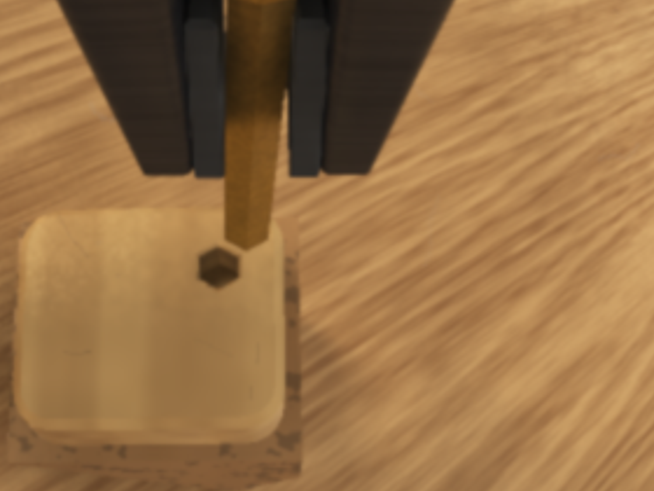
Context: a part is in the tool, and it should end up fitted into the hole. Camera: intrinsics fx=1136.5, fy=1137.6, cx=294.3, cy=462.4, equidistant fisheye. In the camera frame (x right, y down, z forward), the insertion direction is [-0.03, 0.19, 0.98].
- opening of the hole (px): (217, 266)
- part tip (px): (246, 228)
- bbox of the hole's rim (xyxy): [197, 246, 238, 286]
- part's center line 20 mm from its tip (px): (250, 148)
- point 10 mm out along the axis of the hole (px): (214, 234)
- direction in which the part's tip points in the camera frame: [-0.06, 0.16, 0.99]
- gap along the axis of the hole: 17.6 mm
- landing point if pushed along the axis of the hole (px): (247, 285)
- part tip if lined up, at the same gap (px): (212, 207)
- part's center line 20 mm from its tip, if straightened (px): (243, 142)
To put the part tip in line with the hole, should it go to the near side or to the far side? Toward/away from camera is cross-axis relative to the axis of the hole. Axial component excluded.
far side
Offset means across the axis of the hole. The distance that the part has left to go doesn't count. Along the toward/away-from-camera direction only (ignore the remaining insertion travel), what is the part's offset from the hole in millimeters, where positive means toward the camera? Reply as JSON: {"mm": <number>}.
{"mm": 2.7}
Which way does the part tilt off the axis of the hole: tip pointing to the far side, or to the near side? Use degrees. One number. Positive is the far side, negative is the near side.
+1.8
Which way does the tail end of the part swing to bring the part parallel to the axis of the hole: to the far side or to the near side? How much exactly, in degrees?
1.8 degrees to the far side
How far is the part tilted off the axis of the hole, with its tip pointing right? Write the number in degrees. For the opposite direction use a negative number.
-1.7
